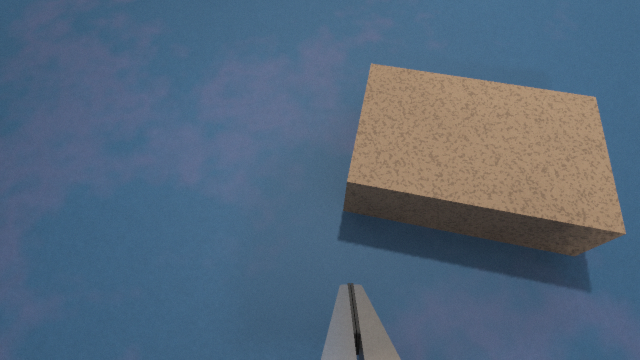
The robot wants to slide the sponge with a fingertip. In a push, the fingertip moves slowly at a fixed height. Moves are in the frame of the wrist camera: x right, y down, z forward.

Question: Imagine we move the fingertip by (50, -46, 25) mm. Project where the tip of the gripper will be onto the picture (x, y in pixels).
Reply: (465, 162)

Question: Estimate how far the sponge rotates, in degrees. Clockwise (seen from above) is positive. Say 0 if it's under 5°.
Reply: 0

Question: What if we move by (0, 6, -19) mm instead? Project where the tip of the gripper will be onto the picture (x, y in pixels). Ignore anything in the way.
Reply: (355, 335)

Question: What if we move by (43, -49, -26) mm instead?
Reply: (519, 143)
